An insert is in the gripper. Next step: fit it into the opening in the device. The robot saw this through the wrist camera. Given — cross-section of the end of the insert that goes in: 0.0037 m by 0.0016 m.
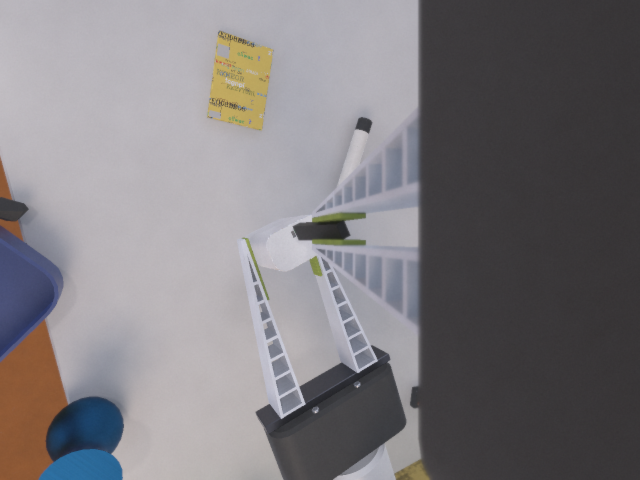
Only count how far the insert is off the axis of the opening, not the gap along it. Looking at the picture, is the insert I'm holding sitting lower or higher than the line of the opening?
higher
